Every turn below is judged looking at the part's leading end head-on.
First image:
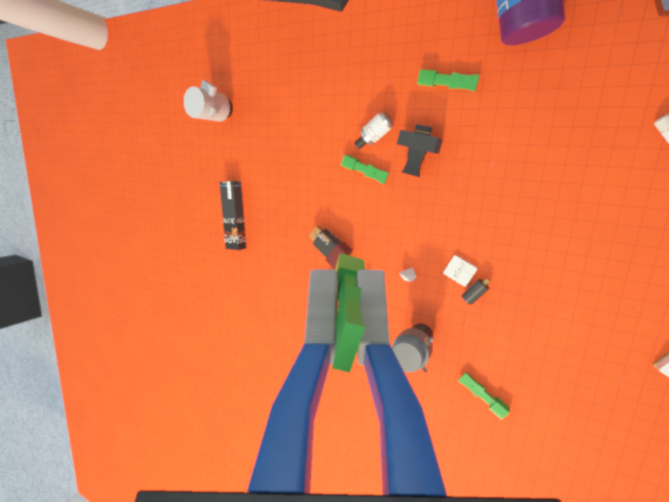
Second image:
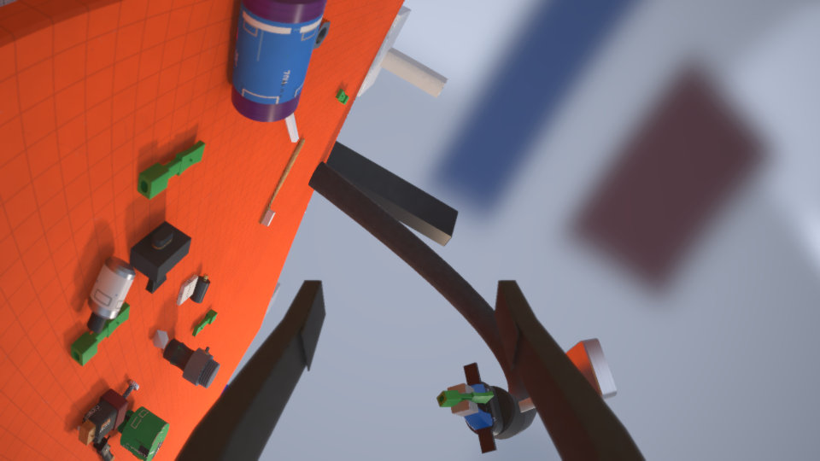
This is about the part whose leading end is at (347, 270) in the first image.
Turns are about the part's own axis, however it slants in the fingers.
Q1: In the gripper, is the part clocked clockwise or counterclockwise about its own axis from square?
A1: counterclockwise

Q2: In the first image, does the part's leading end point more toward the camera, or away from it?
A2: away
